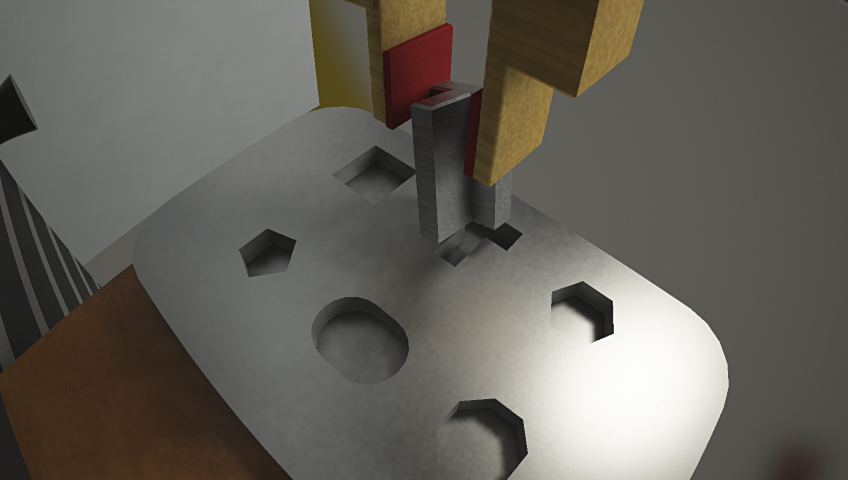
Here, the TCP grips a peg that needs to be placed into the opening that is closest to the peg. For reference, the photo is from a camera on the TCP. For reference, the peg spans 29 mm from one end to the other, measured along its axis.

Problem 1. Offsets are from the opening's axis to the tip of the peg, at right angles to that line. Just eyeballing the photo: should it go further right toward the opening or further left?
It should go further right.

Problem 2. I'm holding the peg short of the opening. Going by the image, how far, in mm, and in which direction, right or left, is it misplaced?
3.3 mm, left

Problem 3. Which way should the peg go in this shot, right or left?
It should go right.

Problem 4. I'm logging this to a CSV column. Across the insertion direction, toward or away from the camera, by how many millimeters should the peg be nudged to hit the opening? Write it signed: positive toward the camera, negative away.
-0.8

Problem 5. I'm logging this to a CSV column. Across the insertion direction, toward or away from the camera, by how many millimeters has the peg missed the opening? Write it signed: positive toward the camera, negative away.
0.8

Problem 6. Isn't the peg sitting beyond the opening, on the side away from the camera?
No

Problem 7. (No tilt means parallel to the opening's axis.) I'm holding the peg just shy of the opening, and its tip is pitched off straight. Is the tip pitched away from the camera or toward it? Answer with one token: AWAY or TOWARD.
TOWARD

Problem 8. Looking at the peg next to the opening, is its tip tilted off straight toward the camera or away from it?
Its tip is tilted off toward the camera.

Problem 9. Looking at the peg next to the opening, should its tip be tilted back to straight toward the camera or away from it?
Its tip should be tilted back away from the camera.

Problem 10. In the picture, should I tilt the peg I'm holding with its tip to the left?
Yes
